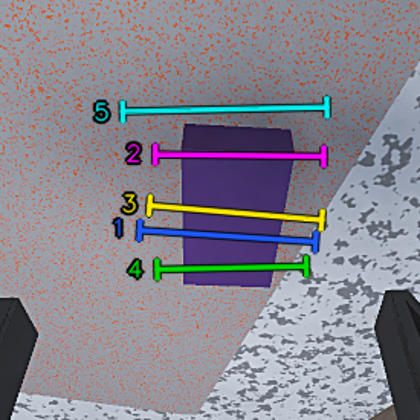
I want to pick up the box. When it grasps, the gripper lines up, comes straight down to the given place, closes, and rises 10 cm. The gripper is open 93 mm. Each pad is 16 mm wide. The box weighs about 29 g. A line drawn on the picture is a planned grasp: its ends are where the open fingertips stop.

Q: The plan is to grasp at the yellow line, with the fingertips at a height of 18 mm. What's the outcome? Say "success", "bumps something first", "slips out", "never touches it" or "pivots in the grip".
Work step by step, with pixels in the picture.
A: Open fingertips: (149, 205) and (321, 220)
Way in: clear.
The fingers overlap it by 4 mm from their tips.
Width at the pads: 53 mm
Once gripped, the pads press on it head-on.
Weight: about 29 g
Center of mass: (232, 214), 8 mm horizontally from the middle of where it's gripped
The pads can hold that.
Answer: success
